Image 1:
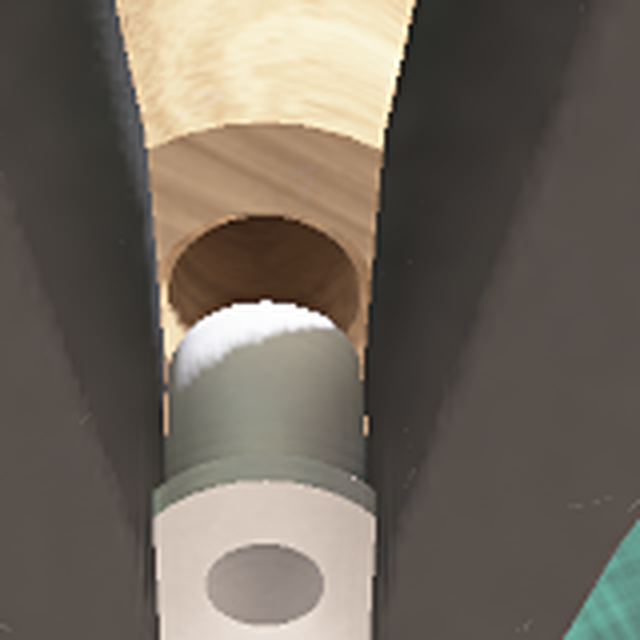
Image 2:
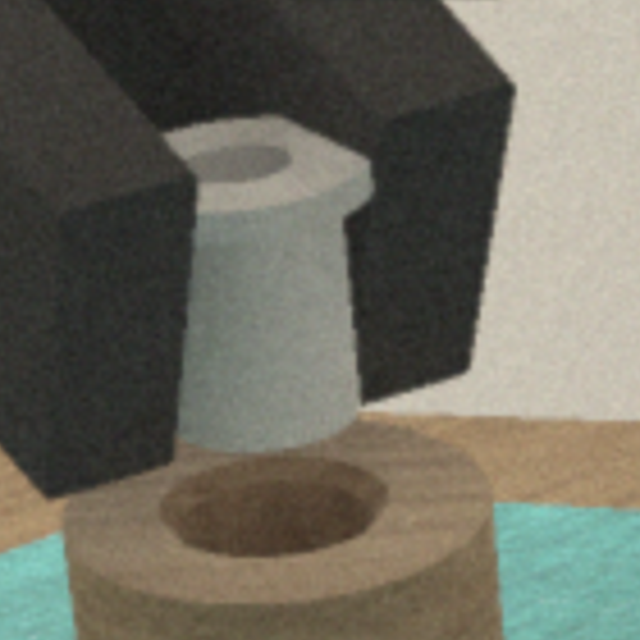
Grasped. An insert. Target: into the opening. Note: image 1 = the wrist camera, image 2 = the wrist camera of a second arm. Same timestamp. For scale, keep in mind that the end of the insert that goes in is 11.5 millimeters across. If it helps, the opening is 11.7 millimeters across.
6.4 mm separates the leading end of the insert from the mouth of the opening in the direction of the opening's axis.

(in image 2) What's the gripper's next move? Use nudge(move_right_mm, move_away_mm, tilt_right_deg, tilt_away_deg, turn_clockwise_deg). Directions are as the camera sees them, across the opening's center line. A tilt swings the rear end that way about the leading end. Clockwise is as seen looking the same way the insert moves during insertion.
nudge(0.0, 0.0, 0, 0, 0)

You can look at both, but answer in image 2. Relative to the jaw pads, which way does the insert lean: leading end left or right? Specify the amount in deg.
0.0°

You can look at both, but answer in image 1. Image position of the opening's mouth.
(264, 308)

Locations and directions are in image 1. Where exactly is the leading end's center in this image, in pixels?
(265, 381)

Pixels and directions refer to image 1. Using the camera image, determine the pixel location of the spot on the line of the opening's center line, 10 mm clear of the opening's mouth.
(264, 423)

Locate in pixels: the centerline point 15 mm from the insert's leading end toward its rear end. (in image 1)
(264, 568)

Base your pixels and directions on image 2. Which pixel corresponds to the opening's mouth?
(272, 505)

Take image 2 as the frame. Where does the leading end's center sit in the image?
(263, 411)

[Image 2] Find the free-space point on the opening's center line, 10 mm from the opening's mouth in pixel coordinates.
(256, 358)

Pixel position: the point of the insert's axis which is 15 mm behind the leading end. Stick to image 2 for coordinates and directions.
(238, 184)

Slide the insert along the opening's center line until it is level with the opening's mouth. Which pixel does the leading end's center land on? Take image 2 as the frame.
(273, 505)

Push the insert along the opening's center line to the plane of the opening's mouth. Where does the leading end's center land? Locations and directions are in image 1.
(265, 308)
